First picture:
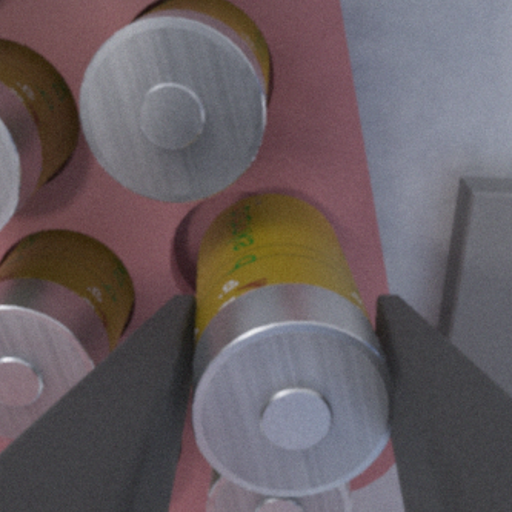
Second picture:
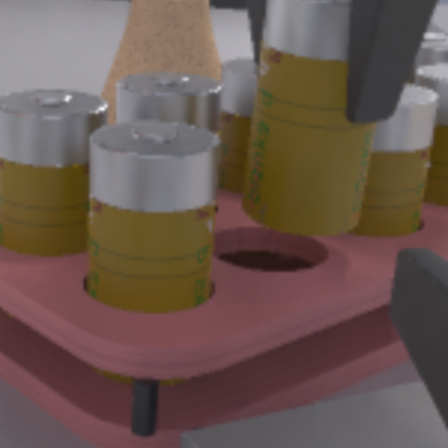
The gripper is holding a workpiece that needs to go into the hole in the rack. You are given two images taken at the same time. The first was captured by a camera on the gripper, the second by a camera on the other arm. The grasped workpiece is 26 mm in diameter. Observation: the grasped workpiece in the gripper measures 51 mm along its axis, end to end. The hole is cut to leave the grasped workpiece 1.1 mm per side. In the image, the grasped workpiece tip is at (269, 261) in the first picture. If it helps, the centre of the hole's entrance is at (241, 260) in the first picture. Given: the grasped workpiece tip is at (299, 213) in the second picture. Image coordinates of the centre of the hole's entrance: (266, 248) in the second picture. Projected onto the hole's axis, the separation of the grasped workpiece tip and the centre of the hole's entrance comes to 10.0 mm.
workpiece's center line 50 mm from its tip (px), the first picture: (295, 415)
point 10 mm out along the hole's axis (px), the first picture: (238, 280)
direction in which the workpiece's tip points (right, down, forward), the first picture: [-0.08, -0.41, 0.91]
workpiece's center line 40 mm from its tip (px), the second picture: (326, 37)
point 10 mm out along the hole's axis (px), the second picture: (270, 207)
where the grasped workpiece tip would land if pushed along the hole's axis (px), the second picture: (295, 254)
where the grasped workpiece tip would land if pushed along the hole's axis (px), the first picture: (270, 241)
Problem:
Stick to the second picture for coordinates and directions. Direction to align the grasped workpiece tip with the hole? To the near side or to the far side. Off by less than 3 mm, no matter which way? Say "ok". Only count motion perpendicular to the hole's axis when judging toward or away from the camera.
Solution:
ok
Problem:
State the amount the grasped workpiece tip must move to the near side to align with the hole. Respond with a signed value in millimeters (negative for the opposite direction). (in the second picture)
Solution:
-2
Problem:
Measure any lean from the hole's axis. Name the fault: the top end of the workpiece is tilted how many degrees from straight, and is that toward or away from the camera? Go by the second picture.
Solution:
3 degrees toward the camera
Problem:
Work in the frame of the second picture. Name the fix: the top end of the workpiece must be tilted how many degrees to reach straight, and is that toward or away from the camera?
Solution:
3 degrees away from the camera
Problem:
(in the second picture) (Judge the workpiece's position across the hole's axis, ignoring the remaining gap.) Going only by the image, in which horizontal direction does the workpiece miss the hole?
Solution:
Rightward
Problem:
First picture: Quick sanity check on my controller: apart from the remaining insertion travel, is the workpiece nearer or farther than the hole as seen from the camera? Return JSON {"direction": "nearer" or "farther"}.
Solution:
{"direction": "nearer"}
